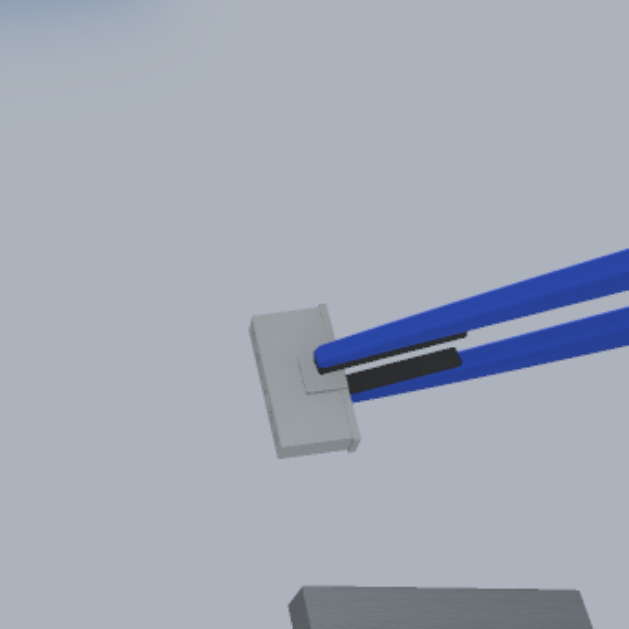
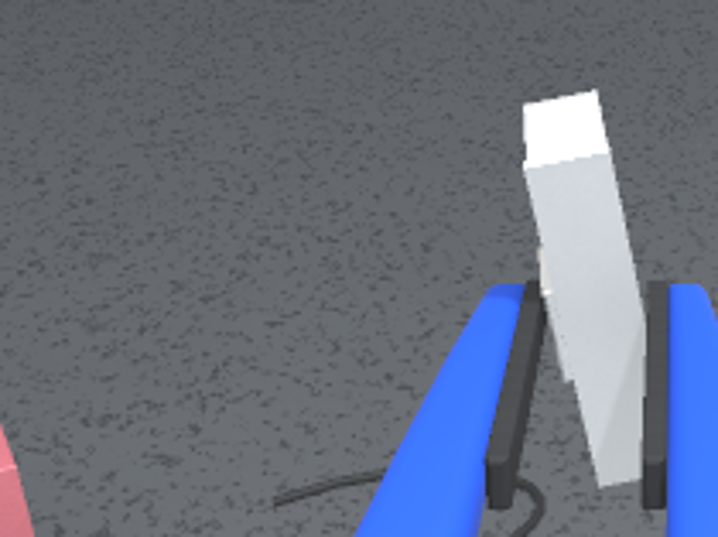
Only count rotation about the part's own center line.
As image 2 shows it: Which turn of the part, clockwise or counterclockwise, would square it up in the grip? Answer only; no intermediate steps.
clockwise
